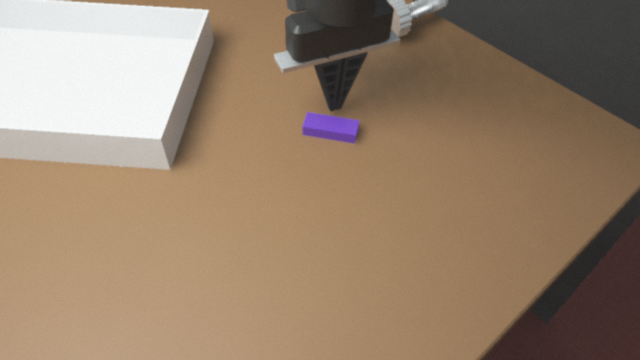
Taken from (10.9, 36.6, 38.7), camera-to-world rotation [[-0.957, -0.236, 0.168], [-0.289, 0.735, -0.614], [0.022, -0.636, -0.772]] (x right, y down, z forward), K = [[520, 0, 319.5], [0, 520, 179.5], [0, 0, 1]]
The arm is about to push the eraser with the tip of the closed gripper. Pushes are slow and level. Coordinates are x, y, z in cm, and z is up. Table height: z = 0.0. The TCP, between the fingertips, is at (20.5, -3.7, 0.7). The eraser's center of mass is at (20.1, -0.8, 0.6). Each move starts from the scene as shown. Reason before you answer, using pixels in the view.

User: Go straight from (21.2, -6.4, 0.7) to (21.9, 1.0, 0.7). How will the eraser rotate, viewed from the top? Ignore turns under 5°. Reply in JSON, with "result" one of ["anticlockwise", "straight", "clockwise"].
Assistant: Center of mass: (330, 127)
Path: (335, 90) to (309, 135)
Looking along the push, its line passes 1.6 cm right of the center of mass.
Pushing on the right turns it counterclockwise.
Answer: {"result": "anticlockwise"}

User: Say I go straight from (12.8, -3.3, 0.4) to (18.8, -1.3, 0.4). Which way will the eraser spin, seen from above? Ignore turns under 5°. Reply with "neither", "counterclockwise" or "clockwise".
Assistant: Center of mass: (330, 127)
Path: (404, 128) to (344, 128)
The line of the push goes through the center of mass.
That leaves almost no lever to turn it.
Answer: neither

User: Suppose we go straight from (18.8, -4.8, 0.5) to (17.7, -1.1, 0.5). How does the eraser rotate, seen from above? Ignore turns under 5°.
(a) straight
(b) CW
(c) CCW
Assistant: Center of mass: (330, 127)
Path: (353, 105) to (354, 131)
Looking along the push, its line passes 2.4 cm left of the center of mass.
Pushing on the left turns it clockwise.
Answer: b
